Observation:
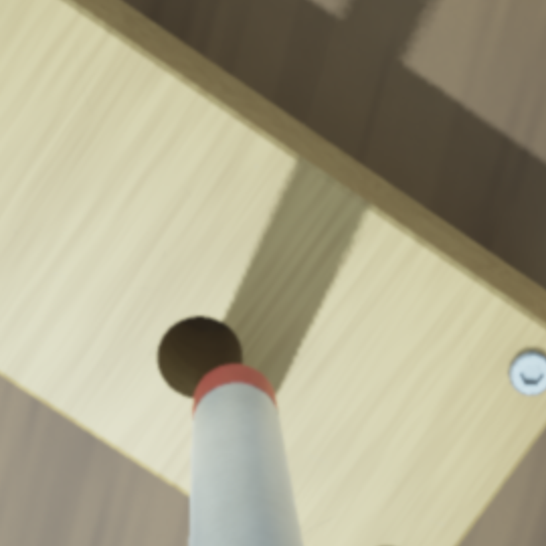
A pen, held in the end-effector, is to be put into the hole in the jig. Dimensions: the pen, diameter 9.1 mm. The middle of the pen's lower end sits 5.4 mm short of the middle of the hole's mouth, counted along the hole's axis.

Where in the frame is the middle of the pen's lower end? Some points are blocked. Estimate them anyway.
x=234, y=403
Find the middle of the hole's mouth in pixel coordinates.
x=199, y=357
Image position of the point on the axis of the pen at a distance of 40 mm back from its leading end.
x=242, y=505
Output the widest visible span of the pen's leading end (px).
65 px
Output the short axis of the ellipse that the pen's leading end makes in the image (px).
63 px
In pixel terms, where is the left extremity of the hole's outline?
x=156, y=353
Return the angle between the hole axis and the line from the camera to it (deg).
15°
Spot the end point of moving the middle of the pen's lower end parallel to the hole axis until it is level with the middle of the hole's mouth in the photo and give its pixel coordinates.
x=235, y=389
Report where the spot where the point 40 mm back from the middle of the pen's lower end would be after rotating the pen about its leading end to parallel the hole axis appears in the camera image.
x=226, y=530
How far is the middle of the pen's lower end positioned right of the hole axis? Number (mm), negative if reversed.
4.3
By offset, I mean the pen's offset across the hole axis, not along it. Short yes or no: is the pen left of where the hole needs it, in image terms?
No
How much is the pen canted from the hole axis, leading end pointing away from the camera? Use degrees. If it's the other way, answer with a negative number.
3
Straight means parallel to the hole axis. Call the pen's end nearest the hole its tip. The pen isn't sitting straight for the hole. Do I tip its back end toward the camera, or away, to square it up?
Away
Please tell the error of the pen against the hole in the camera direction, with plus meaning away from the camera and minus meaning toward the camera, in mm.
+3.3 mm
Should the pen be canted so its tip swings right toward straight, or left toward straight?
Right
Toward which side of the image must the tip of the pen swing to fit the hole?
Right
